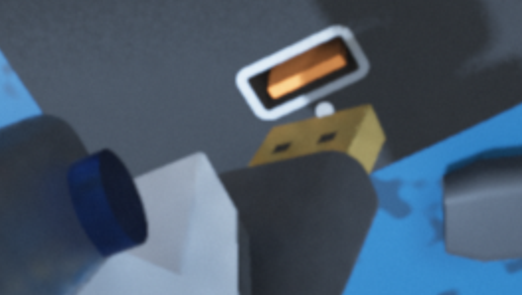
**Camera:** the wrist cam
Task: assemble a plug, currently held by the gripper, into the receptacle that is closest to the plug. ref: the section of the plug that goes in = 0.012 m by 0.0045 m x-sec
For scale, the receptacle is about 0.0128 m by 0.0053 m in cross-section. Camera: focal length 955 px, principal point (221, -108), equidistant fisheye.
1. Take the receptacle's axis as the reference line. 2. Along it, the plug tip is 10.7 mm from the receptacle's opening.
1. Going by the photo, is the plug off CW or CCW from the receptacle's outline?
It's off 5° CW.
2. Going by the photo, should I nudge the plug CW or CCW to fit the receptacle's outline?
Nudge it 5° CCW.
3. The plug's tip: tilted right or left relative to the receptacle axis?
right
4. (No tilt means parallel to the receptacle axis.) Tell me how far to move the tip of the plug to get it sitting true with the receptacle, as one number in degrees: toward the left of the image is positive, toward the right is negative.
15°
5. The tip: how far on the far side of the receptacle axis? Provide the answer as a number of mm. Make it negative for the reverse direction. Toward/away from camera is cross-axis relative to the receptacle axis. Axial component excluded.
2
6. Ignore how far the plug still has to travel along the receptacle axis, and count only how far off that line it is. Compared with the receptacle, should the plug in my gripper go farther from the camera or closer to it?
It should go closer to the camera.
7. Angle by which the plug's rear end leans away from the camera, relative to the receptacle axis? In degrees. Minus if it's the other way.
2
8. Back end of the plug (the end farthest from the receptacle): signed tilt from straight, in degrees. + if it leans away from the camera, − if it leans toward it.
2°
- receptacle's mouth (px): (302, 73)
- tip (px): (327, 132)
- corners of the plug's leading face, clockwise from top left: (271, 126), (370, 102), (386, 138), (287, 160)
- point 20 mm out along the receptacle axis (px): (294, 165)
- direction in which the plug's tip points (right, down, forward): [0.37, -0.30, 0.88]
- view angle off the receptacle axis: 27°
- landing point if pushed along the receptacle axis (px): (329, 86)
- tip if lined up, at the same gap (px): (298, 118)
